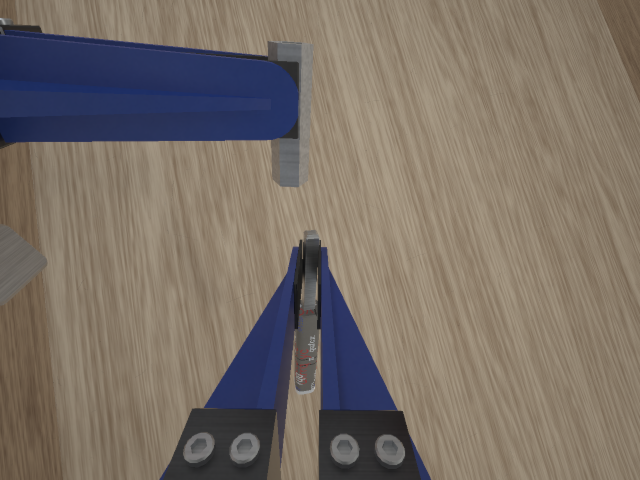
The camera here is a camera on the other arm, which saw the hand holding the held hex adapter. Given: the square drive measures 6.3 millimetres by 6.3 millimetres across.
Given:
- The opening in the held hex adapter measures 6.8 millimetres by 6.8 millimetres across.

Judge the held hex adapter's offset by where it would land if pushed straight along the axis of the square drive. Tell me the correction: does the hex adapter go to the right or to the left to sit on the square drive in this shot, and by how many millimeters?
To the right, 9.3 millimeters

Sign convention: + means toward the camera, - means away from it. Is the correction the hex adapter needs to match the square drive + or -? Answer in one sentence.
The correction is -.

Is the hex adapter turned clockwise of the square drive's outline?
Yes.
